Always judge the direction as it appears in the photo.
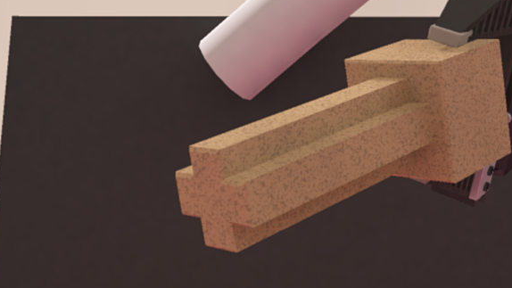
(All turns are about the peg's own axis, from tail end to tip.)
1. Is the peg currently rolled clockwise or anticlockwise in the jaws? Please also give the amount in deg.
Anticlockwise, 19°

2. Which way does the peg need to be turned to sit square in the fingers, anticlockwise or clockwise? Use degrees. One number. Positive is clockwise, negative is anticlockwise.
19
